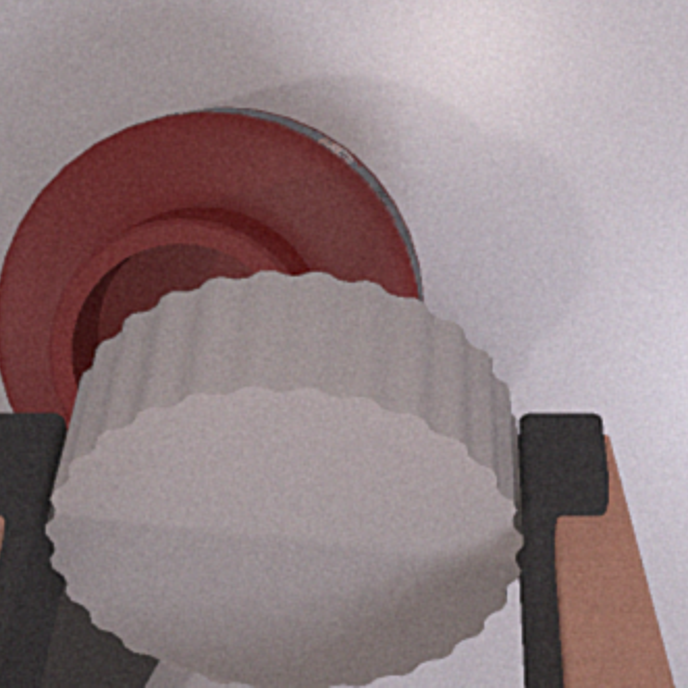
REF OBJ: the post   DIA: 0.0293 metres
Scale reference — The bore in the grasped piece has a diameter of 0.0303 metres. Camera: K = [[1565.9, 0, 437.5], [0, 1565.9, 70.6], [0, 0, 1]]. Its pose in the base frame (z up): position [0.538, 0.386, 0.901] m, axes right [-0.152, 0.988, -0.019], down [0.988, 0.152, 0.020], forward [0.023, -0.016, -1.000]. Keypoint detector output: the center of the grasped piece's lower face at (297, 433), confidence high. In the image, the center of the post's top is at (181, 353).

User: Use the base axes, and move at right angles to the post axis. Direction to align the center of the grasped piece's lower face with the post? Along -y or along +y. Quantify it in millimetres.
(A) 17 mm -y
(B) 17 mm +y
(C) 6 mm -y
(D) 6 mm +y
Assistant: A

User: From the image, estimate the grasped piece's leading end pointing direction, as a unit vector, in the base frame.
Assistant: [-0.55, -0.10, -0.83]

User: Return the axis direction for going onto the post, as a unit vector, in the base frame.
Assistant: [0.00, 0.00, -1.00]

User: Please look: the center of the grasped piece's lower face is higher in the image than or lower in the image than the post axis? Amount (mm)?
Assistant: Higher, 3 mm

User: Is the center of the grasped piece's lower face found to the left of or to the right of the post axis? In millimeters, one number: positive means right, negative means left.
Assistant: +18

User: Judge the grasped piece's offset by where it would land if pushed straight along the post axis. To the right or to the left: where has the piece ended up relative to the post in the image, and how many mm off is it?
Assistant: To the right, 18 mm

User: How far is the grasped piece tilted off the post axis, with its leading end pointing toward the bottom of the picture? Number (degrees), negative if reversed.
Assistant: -34

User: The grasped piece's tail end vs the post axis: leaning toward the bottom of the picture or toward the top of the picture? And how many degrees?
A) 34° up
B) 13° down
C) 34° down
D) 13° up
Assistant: C
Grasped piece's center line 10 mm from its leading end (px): (287, 538)
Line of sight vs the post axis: 15°
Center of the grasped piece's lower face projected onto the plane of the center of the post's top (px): (344, 324)
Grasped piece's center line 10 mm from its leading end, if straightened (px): (281, 468)
